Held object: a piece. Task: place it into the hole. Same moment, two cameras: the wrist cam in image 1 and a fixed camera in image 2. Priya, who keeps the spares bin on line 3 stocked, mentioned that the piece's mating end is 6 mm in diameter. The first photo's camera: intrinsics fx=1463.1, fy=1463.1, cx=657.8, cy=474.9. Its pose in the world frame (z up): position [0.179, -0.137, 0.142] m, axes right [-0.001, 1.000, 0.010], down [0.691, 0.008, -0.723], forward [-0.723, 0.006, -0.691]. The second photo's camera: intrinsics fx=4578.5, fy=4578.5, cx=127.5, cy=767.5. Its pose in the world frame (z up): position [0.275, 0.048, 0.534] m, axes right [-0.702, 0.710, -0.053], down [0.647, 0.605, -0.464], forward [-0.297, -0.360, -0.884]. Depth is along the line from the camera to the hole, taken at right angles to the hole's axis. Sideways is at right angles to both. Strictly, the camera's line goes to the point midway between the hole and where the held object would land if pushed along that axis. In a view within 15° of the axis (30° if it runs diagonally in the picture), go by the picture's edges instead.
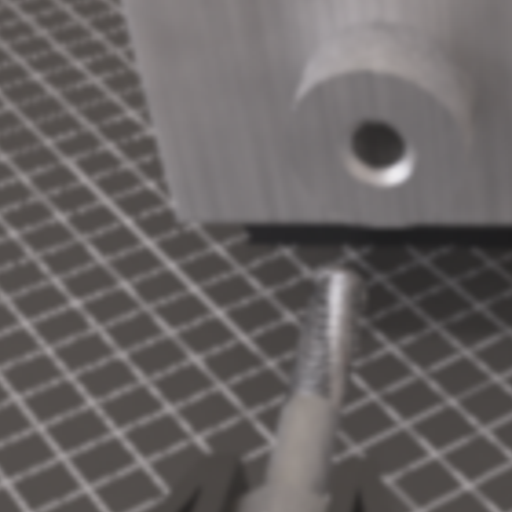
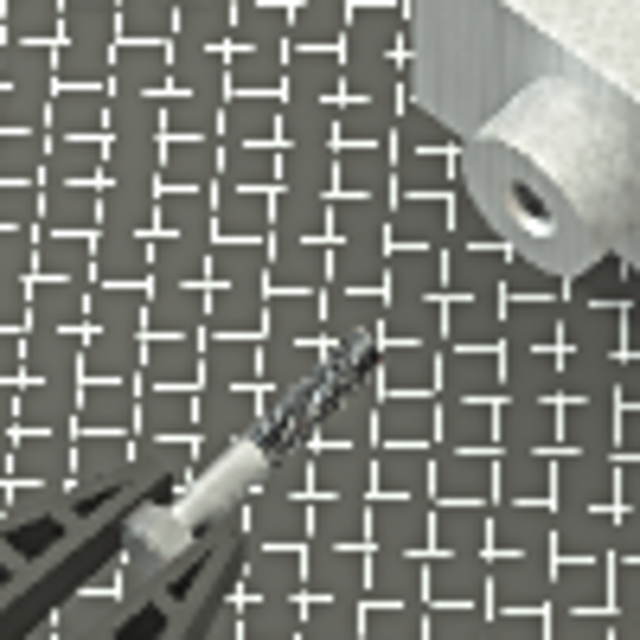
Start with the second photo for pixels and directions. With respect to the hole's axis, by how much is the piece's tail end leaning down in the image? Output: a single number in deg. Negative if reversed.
1
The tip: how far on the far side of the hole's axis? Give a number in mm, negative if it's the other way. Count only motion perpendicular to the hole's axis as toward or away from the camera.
0
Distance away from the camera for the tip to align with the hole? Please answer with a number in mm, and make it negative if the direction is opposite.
0
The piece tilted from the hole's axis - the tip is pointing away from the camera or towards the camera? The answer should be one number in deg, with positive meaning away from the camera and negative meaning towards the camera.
1
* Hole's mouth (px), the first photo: [376, 151]
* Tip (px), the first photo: [340, 289]
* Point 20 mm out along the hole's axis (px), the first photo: [352, 243]
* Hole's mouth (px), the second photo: [525, 207]
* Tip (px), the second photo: [370, 346]
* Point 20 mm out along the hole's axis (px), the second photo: [419, 303]
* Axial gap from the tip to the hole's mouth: 29 mm
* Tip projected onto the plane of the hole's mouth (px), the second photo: [525, 207]
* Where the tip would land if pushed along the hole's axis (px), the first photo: [376, 152]
